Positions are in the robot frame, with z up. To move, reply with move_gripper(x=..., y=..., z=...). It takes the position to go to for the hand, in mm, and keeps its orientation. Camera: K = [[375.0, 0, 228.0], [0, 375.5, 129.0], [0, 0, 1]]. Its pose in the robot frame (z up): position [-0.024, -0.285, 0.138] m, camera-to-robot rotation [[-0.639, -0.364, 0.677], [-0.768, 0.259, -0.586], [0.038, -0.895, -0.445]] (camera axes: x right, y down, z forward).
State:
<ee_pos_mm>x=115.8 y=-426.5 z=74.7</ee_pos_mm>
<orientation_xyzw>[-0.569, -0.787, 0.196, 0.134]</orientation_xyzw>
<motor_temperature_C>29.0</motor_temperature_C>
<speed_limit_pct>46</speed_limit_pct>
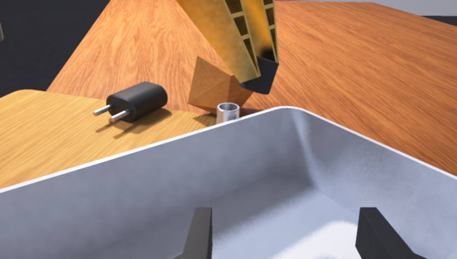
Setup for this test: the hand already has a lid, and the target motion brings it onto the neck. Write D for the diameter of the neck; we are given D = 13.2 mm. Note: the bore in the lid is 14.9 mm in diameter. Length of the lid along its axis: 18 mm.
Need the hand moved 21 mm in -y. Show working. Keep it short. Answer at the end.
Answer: Now at x=115.8 y=-426.5 z=74.7
Move by x=0.0 y=-21.0 z=0.0
x: 115.8 + 0.0 = 115.8
y: -426.5 - 21.0 = -447.5
z: 74.7 + 0.0 = 74.7
=> move_gripper(x=115.8, y=-447.5, z=74.7)
